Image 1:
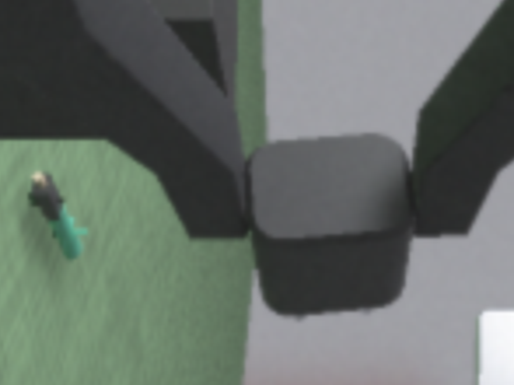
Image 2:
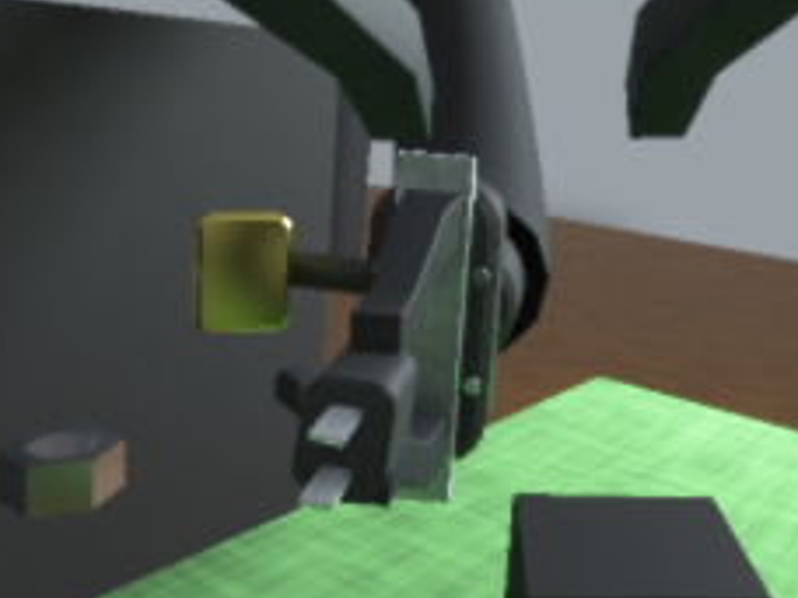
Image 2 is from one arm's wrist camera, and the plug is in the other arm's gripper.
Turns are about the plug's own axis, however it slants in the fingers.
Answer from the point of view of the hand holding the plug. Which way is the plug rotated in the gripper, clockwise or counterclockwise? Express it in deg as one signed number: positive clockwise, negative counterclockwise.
-5

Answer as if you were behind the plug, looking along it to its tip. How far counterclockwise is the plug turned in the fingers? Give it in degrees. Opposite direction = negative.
5

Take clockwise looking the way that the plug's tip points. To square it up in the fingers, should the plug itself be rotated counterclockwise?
No
